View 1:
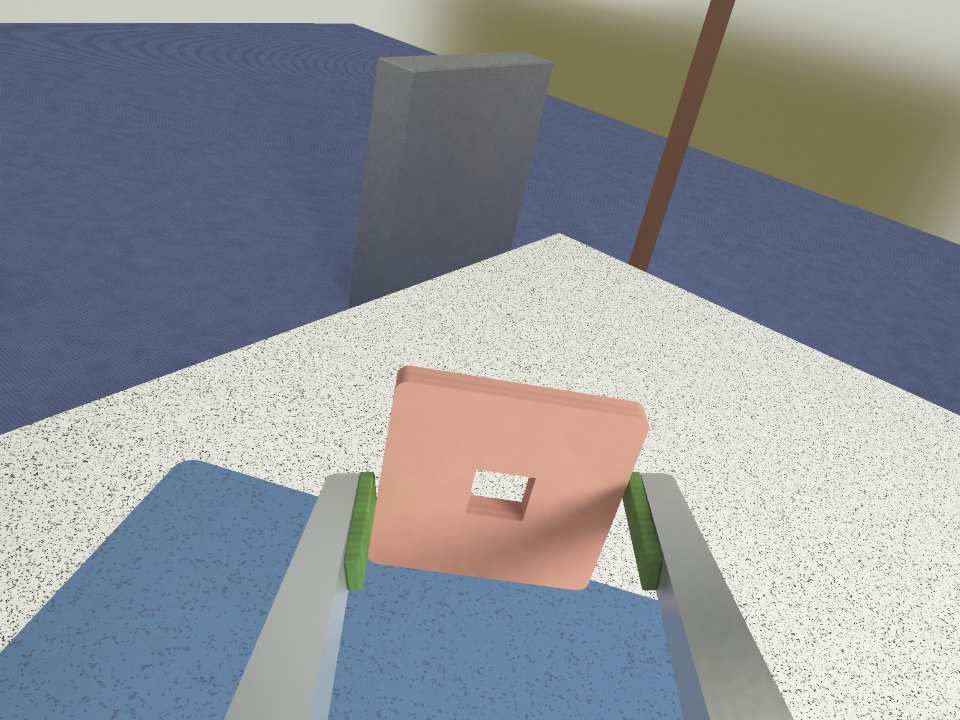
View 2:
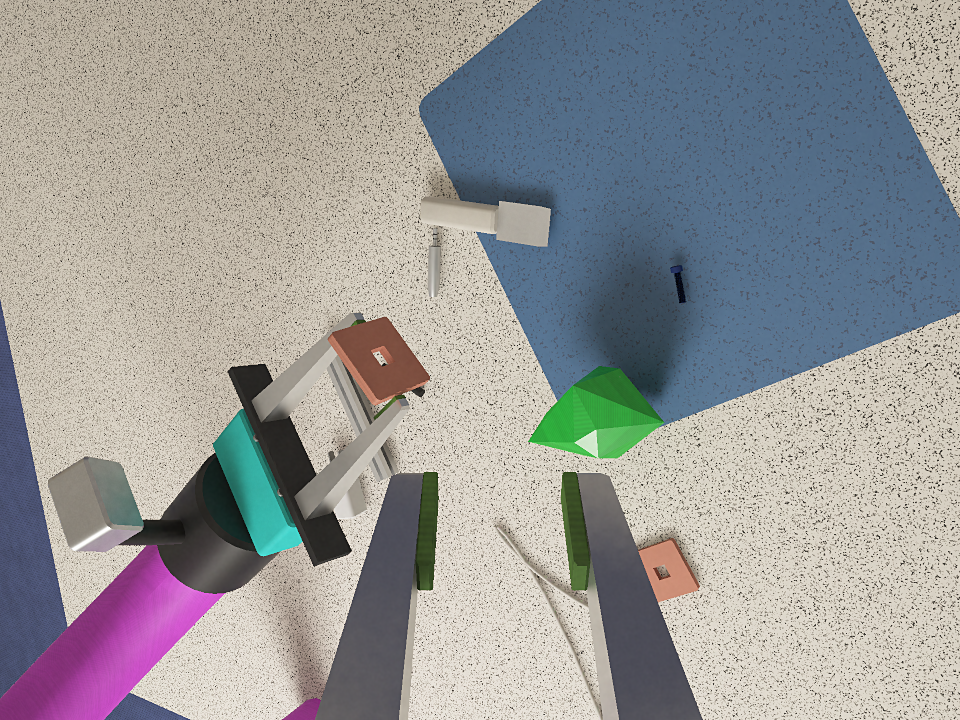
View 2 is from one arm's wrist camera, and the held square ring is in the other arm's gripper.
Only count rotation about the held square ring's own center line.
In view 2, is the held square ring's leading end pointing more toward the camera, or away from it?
Toward

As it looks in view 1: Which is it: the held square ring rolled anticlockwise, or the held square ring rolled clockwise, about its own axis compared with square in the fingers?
Clockwise

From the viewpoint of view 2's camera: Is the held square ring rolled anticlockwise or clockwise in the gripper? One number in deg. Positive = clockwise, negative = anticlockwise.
-11

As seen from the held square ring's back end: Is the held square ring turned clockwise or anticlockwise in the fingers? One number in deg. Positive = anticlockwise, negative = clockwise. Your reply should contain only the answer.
-11
